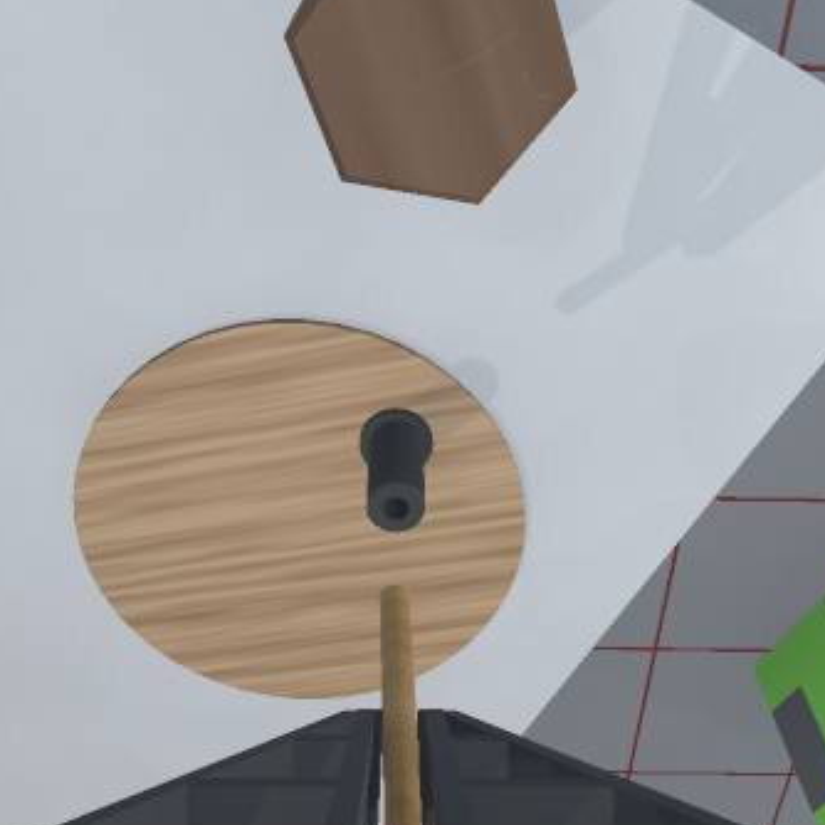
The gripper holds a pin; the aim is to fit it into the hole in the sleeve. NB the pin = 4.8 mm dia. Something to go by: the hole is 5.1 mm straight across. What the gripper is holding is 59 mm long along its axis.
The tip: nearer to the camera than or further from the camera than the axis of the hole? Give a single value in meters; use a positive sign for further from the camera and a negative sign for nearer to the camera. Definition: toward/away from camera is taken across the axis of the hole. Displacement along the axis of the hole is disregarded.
-0.003
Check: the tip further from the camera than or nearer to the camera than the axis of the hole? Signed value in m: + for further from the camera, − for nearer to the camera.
-0.003
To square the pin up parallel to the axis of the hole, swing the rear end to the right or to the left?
Left
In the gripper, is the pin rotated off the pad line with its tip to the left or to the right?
Left
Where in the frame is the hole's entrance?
(395, 508)
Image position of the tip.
(394, 594)
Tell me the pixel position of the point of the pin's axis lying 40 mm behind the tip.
(402, 783)
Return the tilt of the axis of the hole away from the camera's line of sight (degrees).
33 degrees
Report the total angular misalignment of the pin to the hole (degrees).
2 degrees
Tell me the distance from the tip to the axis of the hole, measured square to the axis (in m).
0.003 m
